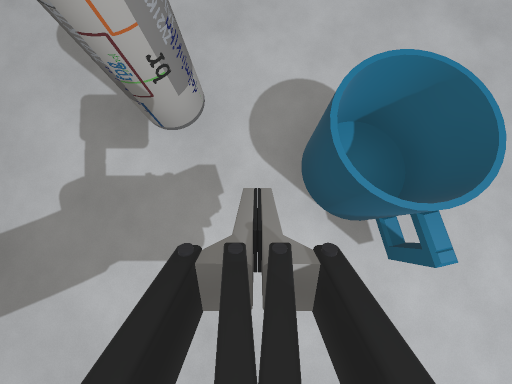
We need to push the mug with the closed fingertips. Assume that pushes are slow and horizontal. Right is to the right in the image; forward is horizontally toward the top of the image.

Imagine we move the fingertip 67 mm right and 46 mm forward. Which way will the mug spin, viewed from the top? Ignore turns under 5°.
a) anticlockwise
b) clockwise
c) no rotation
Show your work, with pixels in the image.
The push goes from [257, 206] to [379, 122].
In the image, it goes mostly right.
The center of mass is at [374, 163]. Projected to the push's height, it's at [406, 143].
The push's line passes above the center of mass.
Pushing right, above the center of mass, turns it clockwise.
Answer: b
